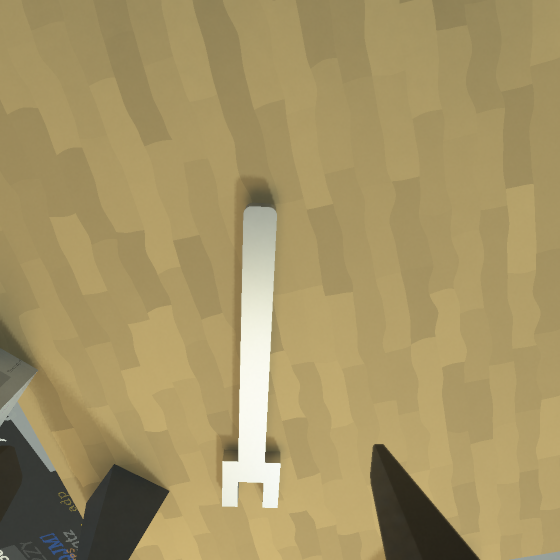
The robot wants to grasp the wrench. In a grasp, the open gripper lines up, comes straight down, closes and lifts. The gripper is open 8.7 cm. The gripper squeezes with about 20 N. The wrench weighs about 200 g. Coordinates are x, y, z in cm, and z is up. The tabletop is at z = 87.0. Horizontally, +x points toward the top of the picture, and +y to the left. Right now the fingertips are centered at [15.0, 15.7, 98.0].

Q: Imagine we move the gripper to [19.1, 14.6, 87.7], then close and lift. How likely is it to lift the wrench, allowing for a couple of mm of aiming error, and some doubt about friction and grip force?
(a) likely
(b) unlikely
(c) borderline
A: c

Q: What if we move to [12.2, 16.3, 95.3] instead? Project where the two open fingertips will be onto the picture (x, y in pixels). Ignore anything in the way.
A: [68, 464] and [330, 463]
